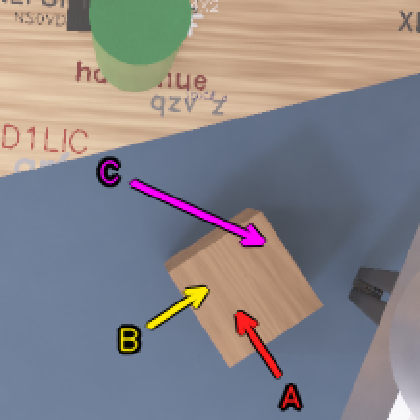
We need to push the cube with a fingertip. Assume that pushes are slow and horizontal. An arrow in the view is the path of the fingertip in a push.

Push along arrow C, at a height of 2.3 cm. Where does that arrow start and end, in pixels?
From [133, 183] to [260, 241]

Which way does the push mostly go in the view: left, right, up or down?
right

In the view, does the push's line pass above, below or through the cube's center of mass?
Above it

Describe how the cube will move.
It slides, and turns clockwise by about 30° (seen from above).
